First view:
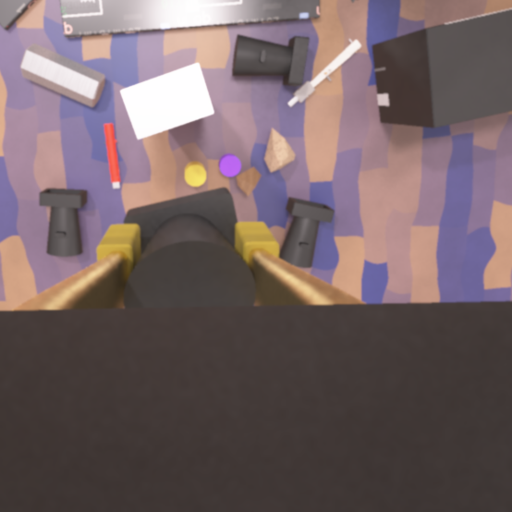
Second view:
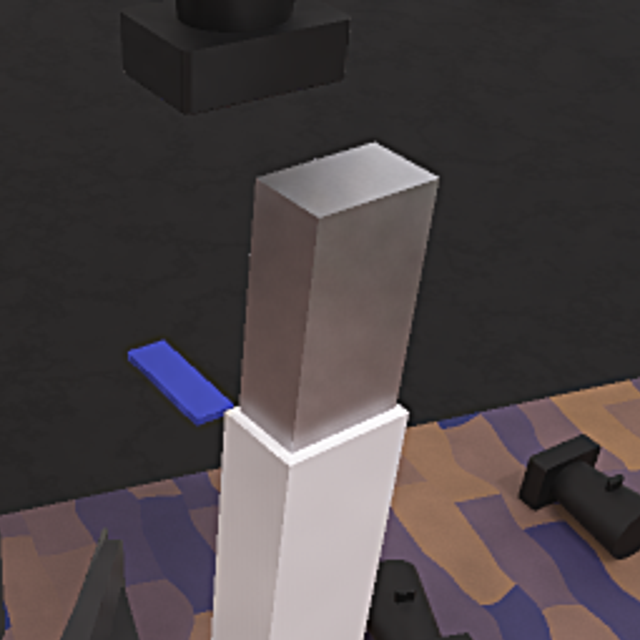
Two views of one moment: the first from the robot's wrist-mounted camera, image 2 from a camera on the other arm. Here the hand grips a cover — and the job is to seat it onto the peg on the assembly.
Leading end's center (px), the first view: x=185, y=232
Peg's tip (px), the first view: x=167, y=101
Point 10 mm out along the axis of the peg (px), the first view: x=166, y=101
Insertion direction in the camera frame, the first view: [0.00, -0.26, 0.96]
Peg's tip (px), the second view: x=348, y=178
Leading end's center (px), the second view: x=233, y=75
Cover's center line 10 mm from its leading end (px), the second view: x=234, y=11
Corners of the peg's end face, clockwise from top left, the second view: x=255, y=178, x=374, y=142, x=439, y=177, x=318, y=218
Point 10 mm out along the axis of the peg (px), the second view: x=357, y=109
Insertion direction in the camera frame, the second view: [-0.03, 0.71, 0.70]
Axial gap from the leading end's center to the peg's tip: 0.7 mm
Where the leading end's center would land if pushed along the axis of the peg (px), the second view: x=232, y=79
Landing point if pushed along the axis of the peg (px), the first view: x=185, y=232
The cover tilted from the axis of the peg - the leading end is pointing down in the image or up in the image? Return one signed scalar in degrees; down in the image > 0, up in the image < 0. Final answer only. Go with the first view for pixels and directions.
-1
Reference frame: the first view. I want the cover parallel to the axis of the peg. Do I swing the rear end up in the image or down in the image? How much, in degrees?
1° up
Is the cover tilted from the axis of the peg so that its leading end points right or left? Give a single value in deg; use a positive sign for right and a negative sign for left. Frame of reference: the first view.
-1
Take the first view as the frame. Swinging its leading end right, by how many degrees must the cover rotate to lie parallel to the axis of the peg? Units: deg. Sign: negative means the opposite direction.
+1
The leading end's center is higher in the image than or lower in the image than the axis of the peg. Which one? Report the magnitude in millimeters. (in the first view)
38.7 mm lower
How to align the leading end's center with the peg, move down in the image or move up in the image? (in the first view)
Up
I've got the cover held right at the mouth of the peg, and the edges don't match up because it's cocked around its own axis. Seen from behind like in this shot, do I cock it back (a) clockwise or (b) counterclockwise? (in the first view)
b
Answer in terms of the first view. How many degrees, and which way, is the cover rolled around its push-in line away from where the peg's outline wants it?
5° clockwise.
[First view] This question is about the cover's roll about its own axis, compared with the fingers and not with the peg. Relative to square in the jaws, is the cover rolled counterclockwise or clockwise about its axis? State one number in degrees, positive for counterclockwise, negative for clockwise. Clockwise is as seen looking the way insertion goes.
+12
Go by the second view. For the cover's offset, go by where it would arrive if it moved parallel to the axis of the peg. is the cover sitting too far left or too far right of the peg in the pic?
too far left
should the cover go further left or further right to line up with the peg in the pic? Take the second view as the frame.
further right
